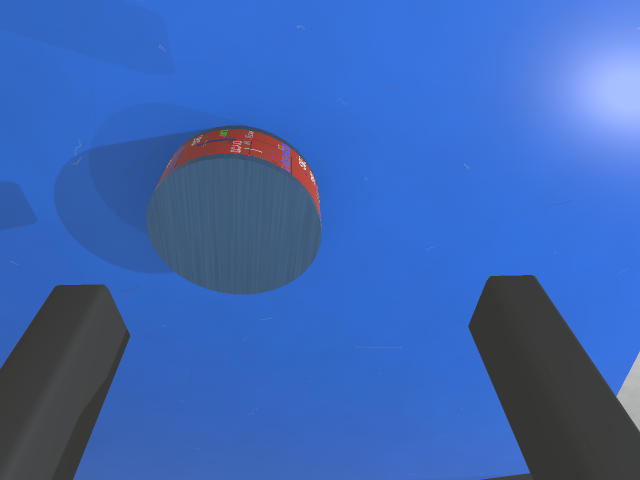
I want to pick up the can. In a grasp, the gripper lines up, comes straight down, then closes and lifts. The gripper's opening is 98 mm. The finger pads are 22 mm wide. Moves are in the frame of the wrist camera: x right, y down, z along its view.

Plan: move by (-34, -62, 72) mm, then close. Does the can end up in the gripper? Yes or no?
No

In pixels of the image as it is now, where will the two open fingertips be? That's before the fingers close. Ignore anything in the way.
(127, 146) and (340, 145)
